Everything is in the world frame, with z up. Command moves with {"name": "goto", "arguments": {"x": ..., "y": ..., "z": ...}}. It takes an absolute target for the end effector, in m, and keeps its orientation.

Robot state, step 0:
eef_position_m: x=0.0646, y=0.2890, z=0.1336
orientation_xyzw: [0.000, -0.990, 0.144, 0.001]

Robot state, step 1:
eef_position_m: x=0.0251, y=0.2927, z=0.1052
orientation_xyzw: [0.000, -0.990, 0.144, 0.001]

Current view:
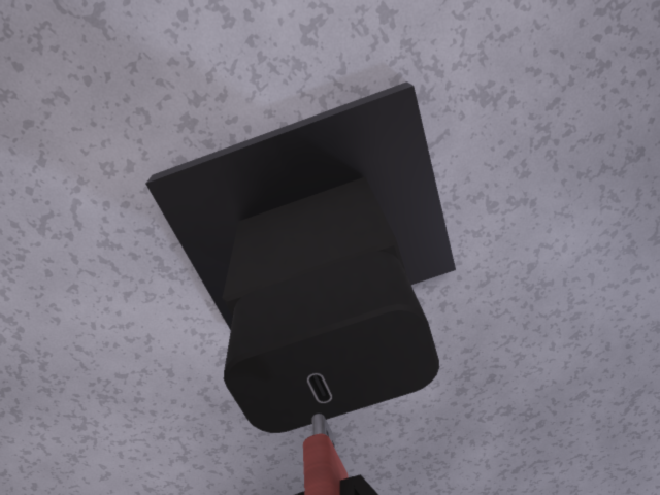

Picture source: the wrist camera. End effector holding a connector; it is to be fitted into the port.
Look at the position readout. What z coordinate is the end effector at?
0.1052 m
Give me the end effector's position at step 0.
x=0.0646, y=0.2890, z=0.1336
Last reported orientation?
[0.000, -0.990, 0.144, 0.001]
